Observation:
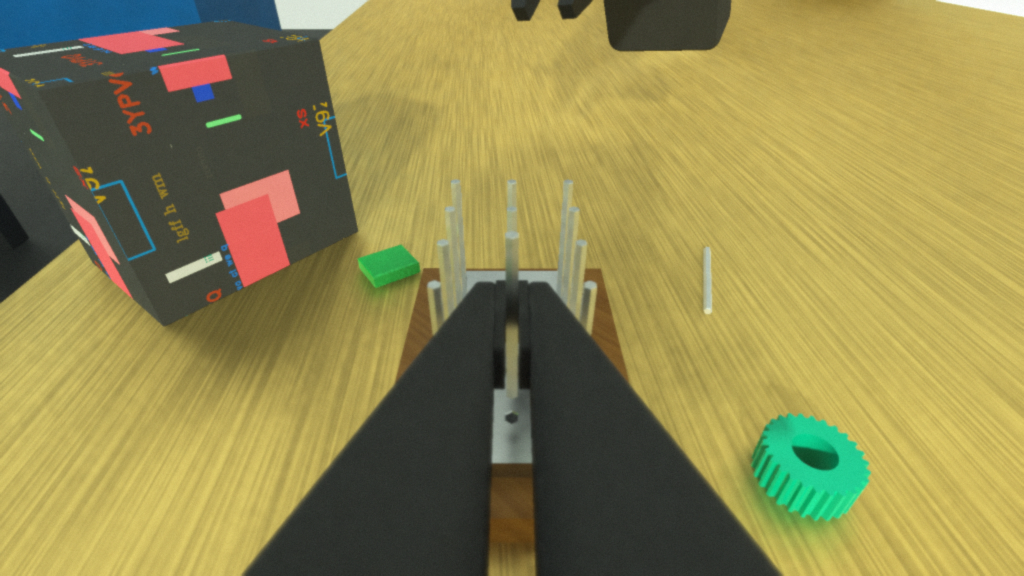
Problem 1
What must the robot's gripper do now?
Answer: It's lined up and straight, so guide it straight in.
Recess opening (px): (511, 417)
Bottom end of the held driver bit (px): (512, 394)
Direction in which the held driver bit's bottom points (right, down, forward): [0.00, 0.80, 0.59]
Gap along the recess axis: 8.5 mm
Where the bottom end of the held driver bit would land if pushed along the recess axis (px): (511, 417)
